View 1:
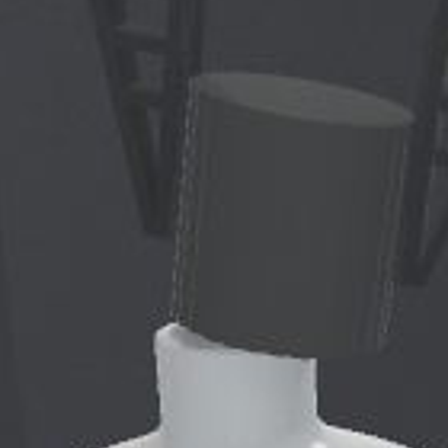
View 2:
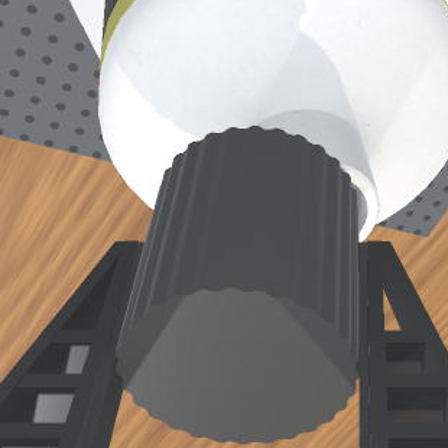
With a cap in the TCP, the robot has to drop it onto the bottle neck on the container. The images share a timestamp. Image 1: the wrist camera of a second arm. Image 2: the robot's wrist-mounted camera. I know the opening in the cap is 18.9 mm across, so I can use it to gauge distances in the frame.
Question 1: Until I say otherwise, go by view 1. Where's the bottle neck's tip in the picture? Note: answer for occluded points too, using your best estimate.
[234, 331]
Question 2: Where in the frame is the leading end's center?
[279, 323]
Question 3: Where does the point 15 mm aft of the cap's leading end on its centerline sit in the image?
[294, 193]
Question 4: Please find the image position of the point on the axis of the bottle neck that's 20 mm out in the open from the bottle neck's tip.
[223, 156]
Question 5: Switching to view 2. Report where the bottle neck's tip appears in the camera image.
[310, 217]
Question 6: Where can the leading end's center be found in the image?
[259, 207]
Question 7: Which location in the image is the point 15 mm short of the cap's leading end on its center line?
[247, 297]
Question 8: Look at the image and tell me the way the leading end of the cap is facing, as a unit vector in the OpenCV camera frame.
[0.00, -0.65, 0.76]
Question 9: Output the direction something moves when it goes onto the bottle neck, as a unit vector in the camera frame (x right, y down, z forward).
[-0.17, -0.67, 0.72]
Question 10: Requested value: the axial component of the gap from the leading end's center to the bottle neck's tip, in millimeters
2
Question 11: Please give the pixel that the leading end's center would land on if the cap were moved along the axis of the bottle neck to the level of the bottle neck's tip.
[257, 195]
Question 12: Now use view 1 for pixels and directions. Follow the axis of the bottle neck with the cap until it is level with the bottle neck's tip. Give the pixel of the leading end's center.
[280, 342]
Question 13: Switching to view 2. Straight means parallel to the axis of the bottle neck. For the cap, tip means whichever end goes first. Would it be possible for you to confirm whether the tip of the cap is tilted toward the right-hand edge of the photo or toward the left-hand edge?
It is tilted toward the right-hand edge.
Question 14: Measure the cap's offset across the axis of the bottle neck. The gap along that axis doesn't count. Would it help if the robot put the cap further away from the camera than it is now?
Yes
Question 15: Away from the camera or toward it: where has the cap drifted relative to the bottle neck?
Toward it
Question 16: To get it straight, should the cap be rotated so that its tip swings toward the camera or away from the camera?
Toward the camera
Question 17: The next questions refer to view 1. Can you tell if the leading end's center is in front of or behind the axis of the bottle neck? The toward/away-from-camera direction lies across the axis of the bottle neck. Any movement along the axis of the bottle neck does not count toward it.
In front
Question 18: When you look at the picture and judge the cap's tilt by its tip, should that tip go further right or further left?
The tip should go further right.
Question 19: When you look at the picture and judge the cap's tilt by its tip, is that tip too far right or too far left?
The tip is too far left.
